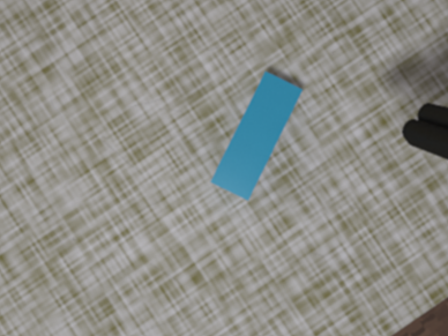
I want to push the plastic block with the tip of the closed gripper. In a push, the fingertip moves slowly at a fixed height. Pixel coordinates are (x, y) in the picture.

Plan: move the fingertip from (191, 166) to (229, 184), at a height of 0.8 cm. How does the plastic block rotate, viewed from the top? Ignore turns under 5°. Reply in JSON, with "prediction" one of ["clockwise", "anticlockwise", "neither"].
{"prediction": "anticlockwise"}
